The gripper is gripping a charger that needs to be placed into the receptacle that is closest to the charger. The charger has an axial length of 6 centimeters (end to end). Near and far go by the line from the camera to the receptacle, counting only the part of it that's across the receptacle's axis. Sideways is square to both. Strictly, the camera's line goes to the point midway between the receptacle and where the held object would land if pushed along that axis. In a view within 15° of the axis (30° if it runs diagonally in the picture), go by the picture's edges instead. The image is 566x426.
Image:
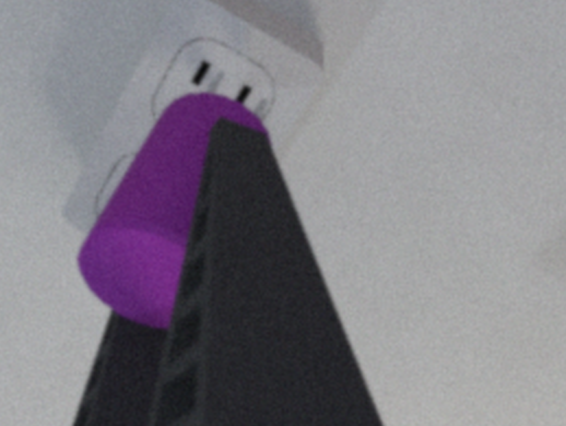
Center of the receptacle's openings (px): (212, 100)
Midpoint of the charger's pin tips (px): (229, 106)
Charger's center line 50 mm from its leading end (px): (163, 245)
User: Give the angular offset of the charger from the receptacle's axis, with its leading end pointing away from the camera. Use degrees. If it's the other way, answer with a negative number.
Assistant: -15.7
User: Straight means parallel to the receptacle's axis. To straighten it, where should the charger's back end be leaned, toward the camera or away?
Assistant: It should be leaned toward the camera.
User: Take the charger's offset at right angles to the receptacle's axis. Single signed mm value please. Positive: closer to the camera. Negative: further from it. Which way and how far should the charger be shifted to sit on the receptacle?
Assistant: -4
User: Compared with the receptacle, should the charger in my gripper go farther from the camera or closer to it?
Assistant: It should go farther from the camera.
